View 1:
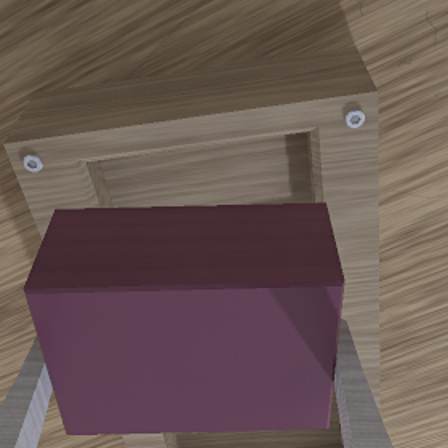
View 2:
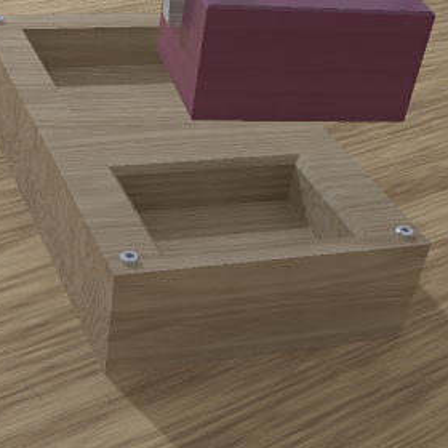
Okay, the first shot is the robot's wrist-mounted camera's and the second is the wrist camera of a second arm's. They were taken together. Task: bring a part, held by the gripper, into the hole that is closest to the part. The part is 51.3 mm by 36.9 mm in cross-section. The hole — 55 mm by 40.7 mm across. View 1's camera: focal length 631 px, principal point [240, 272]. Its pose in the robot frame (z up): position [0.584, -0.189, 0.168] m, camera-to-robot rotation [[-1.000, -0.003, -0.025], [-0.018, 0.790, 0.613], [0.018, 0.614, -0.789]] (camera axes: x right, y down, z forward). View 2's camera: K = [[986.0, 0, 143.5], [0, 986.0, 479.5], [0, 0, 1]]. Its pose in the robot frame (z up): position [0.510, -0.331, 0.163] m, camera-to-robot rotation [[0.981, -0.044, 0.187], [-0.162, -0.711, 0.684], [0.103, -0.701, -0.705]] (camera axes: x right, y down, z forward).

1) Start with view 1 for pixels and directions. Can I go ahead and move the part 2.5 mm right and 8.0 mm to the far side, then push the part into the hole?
Not yet. Turn the part 7 degrees counterclockwise, as seen from its back end. Then make that move, and slide it straight in.
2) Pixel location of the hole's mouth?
[210, 221]
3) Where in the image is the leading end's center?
[196, 280]
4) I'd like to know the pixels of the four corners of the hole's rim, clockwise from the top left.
[84, 165], [310, 134], [321, 269], [126, 293]
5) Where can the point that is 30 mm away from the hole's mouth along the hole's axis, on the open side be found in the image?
[207, 295]
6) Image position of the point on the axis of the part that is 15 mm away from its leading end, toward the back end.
[193, 329]
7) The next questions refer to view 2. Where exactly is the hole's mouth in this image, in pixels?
[235, 200]
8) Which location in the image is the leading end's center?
[276, 87]
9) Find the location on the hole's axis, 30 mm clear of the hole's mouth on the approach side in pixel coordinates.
[256, 91]
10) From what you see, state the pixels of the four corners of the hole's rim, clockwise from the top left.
[116, 169], [296, 157], [359, 231], [164, 250]
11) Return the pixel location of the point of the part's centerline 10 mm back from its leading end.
[284, 44]
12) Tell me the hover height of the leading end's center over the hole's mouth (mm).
34.8 mm
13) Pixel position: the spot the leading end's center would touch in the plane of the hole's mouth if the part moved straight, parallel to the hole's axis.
[250, 216]
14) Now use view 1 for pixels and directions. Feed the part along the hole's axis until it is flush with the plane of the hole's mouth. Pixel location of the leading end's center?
[201, 193]
